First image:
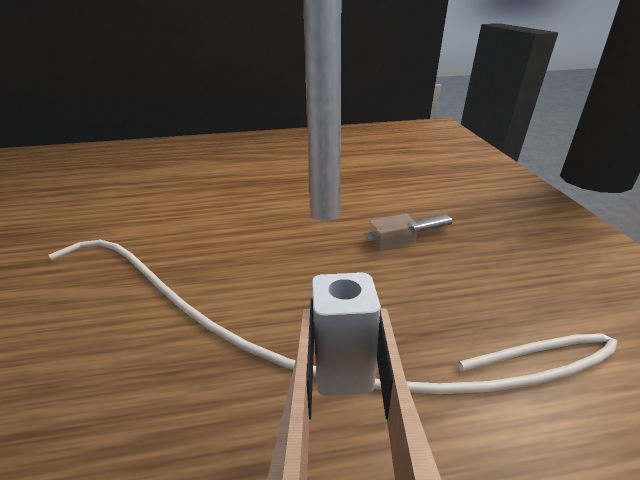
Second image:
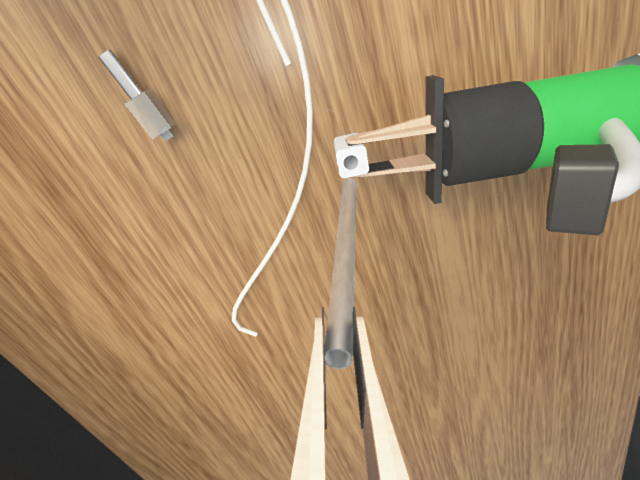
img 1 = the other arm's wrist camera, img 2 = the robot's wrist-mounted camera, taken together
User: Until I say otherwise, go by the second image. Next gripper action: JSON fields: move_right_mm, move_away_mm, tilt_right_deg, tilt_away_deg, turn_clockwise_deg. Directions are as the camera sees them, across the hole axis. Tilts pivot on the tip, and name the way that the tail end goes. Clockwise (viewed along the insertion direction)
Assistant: {"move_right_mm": 4.1, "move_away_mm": -5.4, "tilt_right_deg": 6, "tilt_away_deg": 1, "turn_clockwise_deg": 0}
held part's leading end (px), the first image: [325, 215]
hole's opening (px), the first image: [344, 289]
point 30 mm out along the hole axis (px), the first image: [345, 202]
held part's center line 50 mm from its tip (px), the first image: [322, 19]
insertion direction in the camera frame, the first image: [0.03, 0.87, 0.49]
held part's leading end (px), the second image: [349, 184]
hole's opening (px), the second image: [350, 162]
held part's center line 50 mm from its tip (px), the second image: [347, 220]
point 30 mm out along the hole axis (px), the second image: [354, 178]
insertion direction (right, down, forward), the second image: [-0.01, -0.51, 0.86]
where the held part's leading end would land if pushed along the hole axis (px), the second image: [346, 171]
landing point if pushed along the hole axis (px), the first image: [326, 282]
